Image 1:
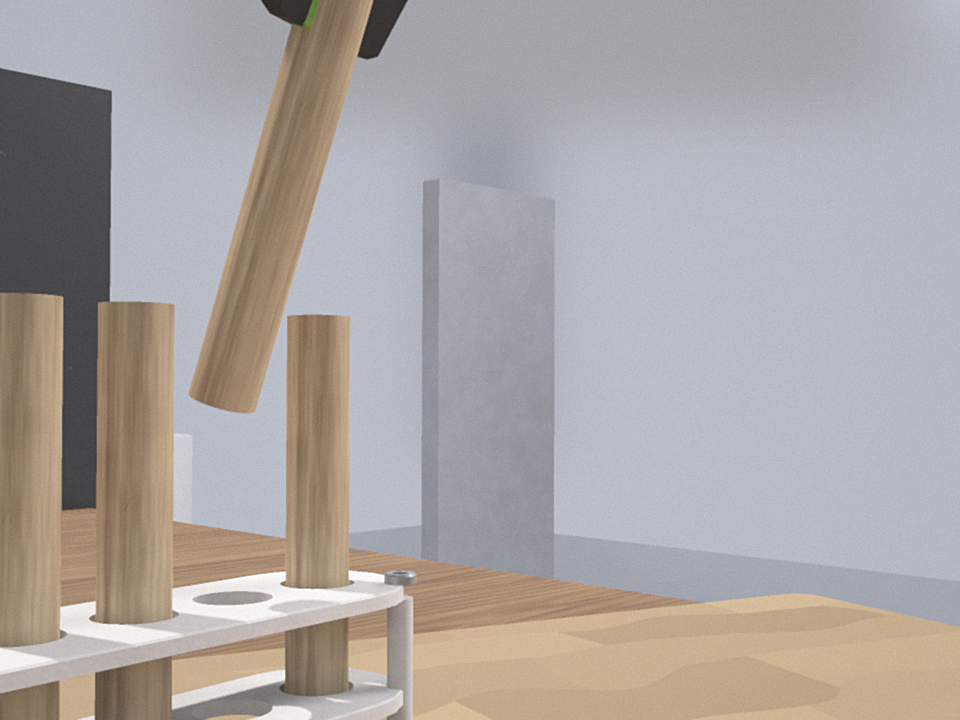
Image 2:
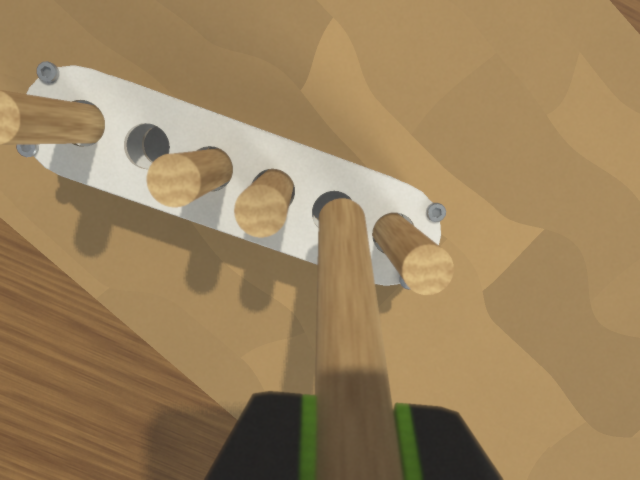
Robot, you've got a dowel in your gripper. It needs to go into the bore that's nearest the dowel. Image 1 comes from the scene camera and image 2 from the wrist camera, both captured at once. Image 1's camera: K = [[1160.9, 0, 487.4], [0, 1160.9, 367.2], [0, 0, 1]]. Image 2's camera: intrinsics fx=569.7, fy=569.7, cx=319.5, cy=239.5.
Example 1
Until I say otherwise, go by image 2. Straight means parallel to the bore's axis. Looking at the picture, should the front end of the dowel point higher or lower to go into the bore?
lower
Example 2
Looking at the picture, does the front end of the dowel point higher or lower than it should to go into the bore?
higher
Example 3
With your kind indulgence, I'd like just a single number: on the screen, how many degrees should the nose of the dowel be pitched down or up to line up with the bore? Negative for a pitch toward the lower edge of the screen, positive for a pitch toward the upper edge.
-18°
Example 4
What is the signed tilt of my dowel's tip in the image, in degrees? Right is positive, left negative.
2°
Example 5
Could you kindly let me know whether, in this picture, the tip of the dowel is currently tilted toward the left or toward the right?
The tip is tilted toward the right.
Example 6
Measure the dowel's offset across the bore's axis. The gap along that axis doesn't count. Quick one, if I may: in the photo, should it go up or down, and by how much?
Down, 2.7 mm
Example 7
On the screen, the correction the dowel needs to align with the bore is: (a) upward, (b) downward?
(b) downward
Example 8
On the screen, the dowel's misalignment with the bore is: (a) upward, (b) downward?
(a) upward
